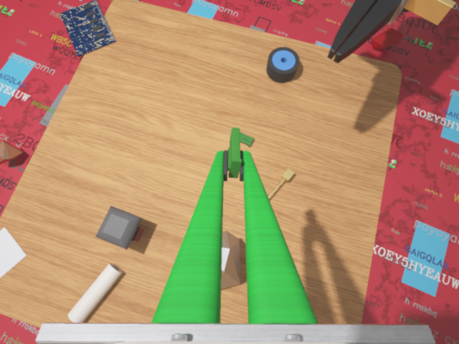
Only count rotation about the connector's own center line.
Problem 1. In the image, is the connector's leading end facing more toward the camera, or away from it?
Away
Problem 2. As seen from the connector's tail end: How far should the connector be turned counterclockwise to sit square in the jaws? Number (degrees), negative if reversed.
8
